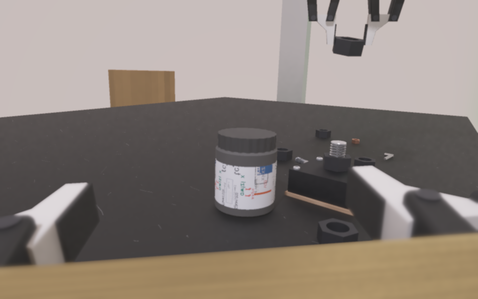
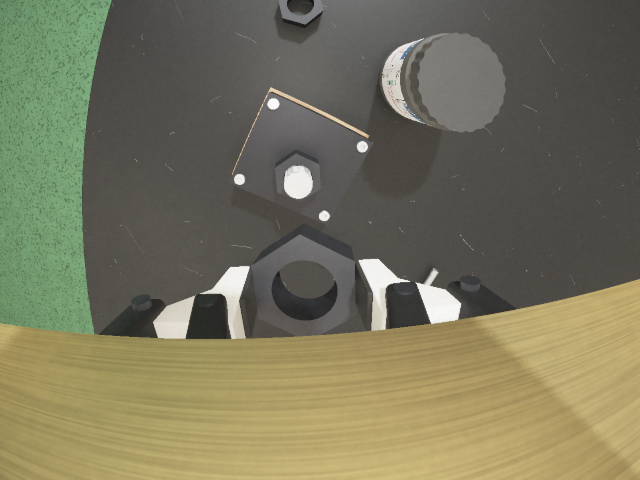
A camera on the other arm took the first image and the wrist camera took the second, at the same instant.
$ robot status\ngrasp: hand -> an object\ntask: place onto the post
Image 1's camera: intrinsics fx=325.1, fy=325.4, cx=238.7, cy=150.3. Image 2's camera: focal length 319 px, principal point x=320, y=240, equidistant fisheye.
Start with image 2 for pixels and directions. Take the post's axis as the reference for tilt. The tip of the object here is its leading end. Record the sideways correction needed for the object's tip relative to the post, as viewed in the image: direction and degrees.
Left, 6°
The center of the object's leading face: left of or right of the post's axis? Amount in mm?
1.8 mm right
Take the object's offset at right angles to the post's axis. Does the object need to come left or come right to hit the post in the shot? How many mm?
Left, 1.8 mm
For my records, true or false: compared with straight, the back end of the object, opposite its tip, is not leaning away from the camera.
True
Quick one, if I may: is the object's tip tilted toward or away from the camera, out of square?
Away
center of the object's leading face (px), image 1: x=346, y=53
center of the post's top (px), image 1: x=338, y=141
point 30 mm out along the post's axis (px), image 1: x=341, y=112
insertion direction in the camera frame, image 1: [-0.03, 0.97, 0.24]
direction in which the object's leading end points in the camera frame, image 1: [-0.08, 0.88, 0.46]
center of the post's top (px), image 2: x=298, y=185
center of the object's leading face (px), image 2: x=308, y=272
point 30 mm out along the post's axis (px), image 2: x=299, y=205
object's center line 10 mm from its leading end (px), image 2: x=305, y=286
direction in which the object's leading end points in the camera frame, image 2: [0.03, -0.25, 0.97]
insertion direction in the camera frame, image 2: [-0.07, -0.46, 0.89]
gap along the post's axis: 86.1 mm
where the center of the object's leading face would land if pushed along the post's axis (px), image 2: x=301, y=184
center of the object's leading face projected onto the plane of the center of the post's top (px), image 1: x=336, y=141
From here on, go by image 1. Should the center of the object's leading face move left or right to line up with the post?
right
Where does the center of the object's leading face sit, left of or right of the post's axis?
left
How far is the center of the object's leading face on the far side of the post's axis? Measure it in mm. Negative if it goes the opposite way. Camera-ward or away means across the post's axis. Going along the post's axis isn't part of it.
-0.9
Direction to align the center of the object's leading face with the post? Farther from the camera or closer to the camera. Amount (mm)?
0.9 mm farther
